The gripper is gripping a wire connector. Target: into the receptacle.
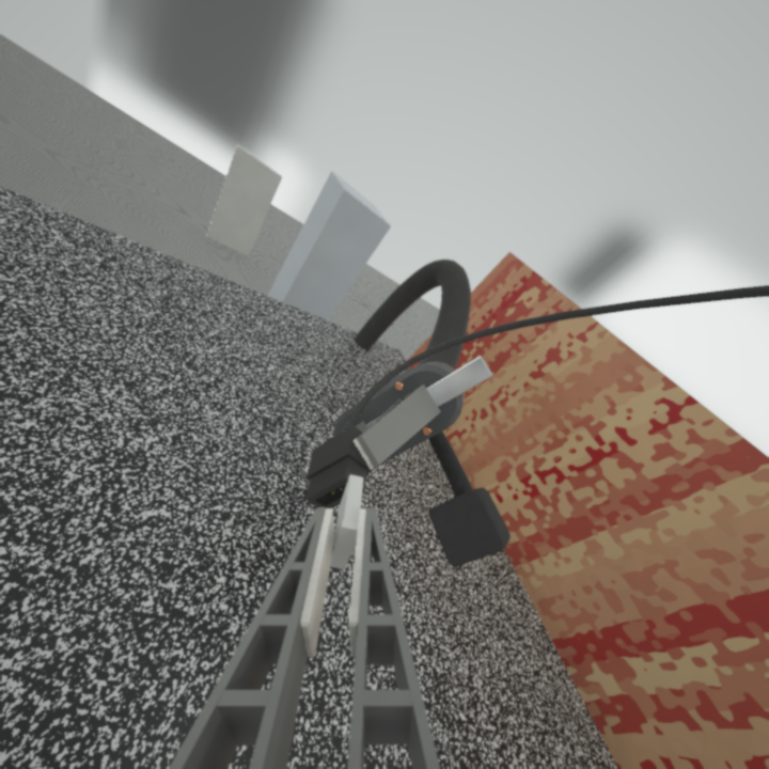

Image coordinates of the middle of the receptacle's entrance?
(334, 495)

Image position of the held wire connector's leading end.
(351, 492)

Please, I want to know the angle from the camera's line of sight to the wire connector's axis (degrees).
45.7°

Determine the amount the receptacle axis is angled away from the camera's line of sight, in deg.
57.4°

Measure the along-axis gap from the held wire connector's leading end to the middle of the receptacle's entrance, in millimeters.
3.0 mm

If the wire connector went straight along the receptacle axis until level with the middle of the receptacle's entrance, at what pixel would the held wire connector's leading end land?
(352, 484)

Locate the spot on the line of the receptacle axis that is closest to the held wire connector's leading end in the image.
(332, 503)

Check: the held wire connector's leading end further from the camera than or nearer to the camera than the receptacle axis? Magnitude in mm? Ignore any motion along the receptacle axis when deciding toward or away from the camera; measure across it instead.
nearer, 8.1 mm

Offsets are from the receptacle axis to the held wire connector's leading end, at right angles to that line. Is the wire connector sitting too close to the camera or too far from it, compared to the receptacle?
Too close

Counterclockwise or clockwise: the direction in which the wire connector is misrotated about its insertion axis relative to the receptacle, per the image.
counterclockwise

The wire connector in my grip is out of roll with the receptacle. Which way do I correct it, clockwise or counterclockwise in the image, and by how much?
Clockwise, by 33.8°.

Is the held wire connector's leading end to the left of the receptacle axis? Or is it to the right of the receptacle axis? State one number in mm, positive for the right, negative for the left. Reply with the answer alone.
5.5

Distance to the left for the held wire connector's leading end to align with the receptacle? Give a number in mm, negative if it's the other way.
5.5

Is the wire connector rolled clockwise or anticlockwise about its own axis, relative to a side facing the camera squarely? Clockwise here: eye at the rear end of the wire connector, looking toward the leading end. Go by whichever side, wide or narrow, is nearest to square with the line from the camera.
clockwise

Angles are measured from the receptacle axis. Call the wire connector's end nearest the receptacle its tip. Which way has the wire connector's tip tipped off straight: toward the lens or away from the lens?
Away from the lens, by 10.7°.

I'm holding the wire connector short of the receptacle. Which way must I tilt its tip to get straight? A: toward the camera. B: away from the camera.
A

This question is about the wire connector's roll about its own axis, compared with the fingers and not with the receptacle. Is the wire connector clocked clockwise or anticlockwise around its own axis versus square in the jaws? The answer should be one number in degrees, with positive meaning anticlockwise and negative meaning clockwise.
-16.6
